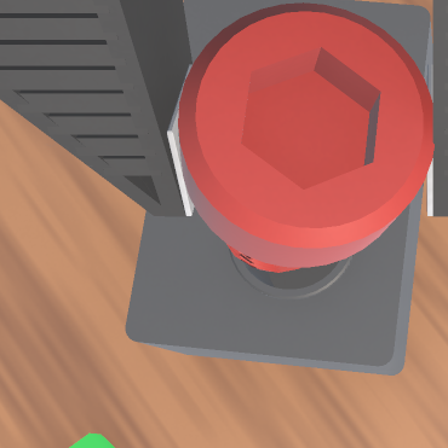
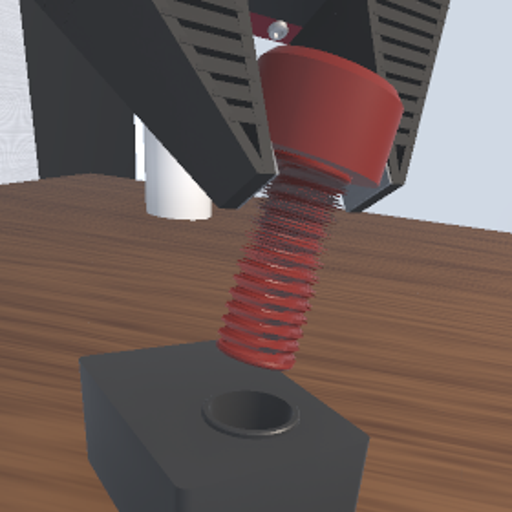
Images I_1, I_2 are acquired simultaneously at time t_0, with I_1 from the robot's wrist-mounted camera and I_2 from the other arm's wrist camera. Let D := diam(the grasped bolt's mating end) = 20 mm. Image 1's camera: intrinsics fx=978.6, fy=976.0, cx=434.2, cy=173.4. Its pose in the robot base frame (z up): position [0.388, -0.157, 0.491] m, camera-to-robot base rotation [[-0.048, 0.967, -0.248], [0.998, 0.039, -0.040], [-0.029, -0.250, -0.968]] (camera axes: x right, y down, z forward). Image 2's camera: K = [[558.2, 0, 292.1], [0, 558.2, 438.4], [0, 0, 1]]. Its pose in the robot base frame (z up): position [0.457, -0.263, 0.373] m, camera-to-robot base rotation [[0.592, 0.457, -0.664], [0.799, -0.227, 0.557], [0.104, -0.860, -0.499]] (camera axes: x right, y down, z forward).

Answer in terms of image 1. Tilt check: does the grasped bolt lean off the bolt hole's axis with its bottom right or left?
Left
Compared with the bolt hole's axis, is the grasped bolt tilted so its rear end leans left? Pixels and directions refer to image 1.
No
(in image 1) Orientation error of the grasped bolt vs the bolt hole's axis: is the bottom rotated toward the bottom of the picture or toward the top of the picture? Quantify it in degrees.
0.0°
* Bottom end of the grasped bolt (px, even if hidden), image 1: (276, 218)
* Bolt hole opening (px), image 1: (291, 234)
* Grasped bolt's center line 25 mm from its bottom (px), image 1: (288, 185)
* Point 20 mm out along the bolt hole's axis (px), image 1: (271, 211)
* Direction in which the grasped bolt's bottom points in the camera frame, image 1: [-0.22, 0.24, 0.94]
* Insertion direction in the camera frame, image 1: [0.03, 0.25, 0.97]
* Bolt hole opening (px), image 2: (251, 409)
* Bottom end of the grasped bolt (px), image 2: (254, 356)
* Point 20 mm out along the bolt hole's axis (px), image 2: (257, 333)
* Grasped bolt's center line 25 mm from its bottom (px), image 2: (284, 251)
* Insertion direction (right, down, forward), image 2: [-0.10, 0.86, 0.50]
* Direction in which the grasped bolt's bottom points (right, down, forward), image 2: [-0.29, 0.90, 0.33]
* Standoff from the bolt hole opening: 14.1 mm
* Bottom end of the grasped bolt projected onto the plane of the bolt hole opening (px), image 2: (250, 409)
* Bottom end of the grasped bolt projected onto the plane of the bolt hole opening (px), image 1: (290, 233)
